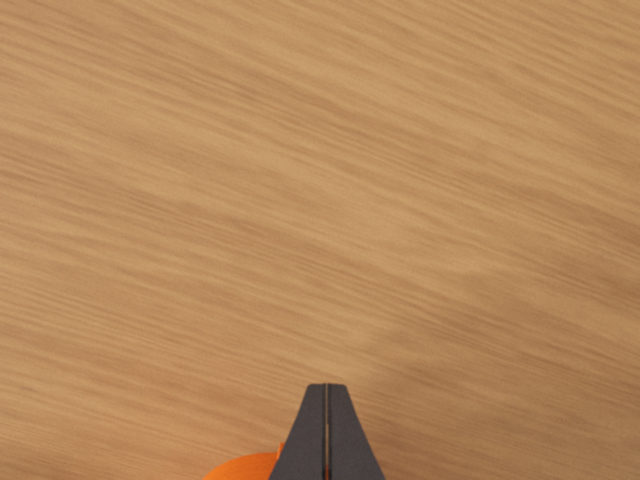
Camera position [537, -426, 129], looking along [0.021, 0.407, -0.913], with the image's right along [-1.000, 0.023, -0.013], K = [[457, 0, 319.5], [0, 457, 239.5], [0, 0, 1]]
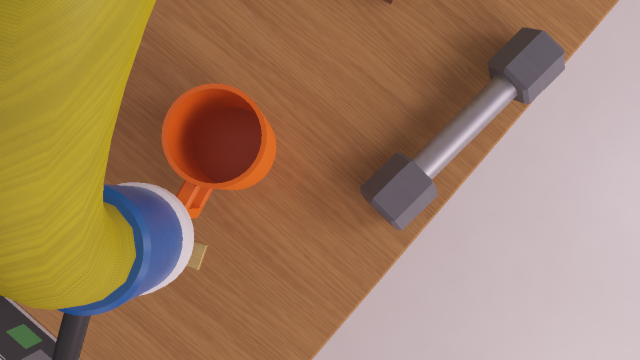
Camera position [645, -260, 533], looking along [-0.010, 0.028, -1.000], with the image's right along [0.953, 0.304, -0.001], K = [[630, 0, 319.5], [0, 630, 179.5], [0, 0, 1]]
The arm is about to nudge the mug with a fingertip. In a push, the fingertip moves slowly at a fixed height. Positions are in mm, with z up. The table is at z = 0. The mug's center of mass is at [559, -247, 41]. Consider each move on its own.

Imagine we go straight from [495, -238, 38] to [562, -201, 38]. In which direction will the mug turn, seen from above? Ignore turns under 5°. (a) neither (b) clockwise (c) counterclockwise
b

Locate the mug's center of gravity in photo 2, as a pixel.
[221, 149]

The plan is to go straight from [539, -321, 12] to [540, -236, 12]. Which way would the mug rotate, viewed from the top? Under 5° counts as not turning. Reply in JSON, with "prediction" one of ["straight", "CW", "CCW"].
{"prediction": "CW"}

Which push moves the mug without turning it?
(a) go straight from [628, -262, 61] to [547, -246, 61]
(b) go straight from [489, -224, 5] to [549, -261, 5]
(a)
